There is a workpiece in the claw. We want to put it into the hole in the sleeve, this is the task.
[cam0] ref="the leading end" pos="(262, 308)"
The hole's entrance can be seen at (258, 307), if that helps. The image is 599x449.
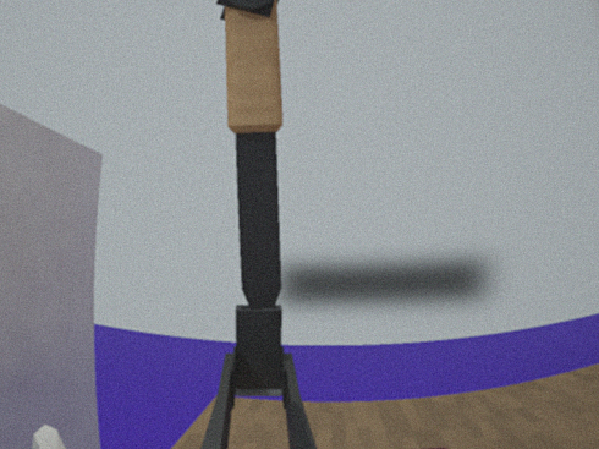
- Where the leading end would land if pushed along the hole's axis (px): (262, 328)
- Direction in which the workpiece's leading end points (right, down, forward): [0.04, 1.00, -0.03]

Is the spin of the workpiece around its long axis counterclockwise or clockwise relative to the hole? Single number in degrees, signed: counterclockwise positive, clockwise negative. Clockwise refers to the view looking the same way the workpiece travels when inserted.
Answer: 0

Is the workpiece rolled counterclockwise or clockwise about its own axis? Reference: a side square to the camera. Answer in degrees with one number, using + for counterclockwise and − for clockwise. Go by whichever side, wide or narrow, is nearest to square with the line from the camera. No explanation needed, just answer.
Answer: 0

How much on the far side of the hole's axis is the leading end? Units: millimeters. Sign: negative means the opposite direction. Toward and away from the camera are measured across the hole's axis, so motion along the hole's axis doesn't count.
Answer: -25

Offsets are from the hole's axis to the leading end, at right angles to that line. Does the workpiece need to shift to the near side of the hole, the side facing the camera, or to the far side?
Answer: far
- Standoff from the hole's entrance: 8 mm

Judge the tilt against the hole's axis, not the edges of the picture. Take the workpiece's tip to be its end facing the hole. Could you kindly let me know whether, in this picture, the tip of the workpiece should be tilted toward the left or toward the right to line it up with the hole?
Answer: The tip should be tilted toward the left.

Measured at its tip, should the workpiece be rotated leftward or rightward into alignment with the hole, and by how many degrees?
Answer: Leftward, 2°
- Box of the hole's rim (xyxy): [240, 306, 276, 308]

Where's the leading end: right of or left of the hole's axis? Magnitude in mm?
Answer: Right, 1 mm

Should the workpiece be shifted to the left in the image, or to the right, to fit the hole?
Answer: It should be shifted to the left.
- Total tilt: 3 deg
